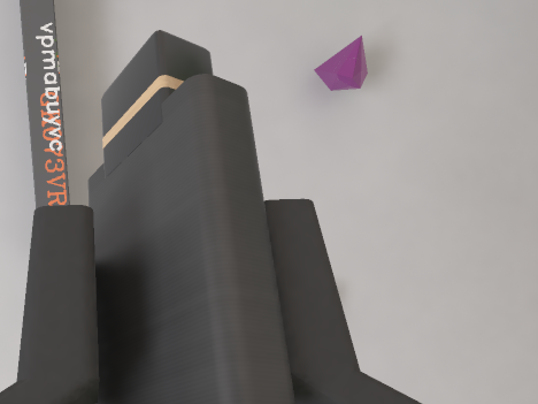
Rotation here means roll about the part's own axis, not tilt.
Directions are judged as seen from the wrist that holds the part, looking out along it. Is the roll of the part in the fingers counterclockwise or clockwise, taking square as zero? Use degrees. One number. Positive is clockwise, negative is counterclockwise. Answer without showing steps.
28
